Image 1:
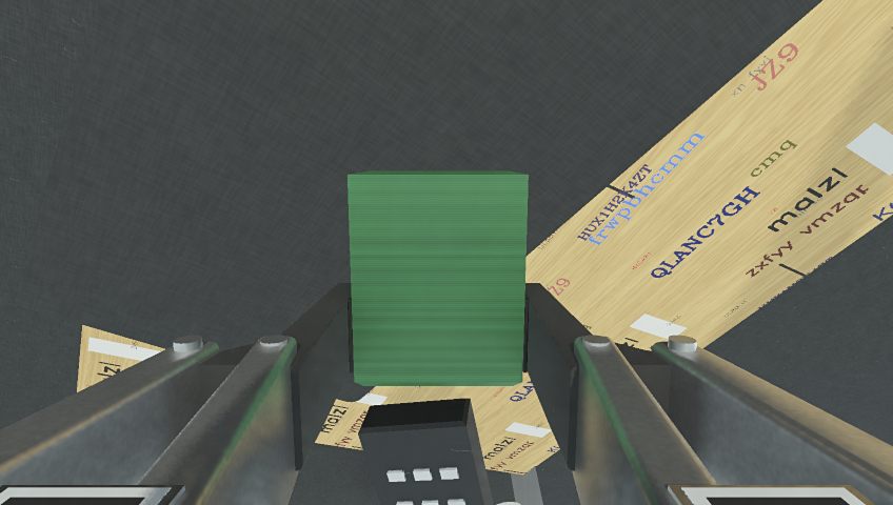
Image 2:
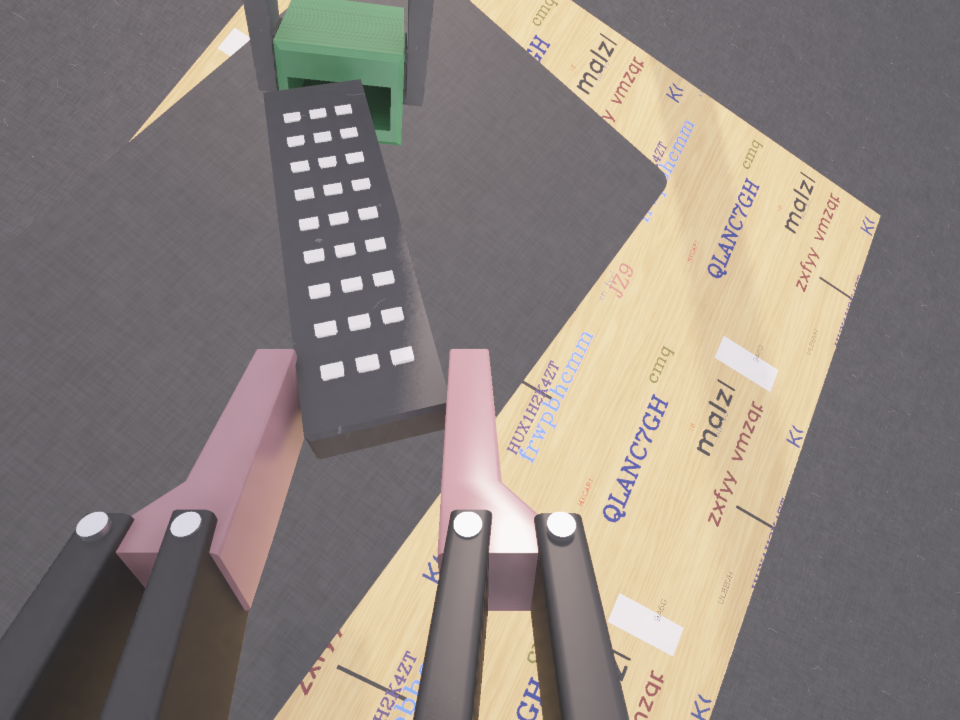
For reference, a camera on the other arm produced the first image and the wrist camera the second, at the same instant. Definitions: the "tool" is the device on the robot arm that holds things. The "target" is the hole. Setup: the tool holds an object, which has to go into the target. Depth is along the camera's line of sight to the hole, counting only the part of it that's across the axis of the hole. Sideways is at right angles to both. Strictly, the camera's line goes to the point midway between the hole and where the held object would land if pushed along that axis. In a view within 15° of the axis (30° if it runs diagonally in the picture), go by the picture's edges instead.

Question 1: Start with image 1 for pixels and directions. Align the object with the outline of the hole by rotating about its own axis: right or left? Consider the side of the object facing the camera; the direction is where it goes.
Right

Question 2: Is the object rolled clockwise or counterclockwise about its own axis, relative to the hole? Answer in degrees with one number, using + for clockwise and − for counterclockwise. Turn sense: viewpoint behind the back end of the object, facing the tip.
-9

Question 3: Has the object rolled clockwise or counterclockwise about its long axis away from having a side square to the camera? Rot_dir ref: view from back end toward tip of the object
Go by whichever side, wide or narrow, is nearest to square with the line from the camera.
Counterclockwise

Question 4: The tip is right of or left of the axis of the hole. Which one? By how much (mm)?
Left, 7.2 mm

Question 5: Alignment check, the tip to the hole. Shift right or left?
Right

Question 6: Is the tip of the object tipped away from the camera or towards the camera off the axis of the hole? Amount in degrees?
Towards, 9°

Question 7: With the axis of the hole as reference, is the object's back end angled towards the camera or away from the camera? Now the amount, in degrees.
Away, 9°

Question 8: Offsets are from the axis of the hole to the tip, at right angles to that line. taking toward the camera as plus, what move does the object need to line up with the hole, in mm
-6.2 mm

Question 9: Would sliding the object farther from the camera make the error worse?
No
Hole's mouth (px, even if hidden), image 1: (438,360)
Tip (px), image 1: (414,412)
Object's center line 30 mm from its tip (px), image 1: (435,491)
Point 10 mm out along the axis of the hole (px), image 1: (438,391)
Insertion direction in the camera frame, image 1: [0.00, -0.99, -0.17]
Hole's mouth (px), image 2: (340,105)
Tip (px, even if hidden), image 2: (316,100)
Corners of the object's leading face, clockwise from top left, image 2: (267,93), (357,80), (362,107), (276,120)
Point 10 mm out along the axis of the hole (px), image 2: (338,117)
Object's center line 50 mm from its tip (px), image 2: (336,199)
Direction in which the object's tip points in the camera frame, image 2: [-0.27, -0.82, 0.51]
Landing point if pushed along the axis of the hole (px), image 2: (320,84)
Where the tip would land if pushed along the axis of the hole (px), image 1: (413,369)

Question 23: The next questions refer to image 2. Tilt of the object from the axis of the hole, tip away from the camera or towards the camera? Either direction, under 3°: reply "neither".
Towards

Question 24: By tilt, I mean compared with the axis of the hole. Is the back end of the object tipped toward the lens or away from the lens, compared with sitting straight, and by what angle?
Away from the lens, 6°
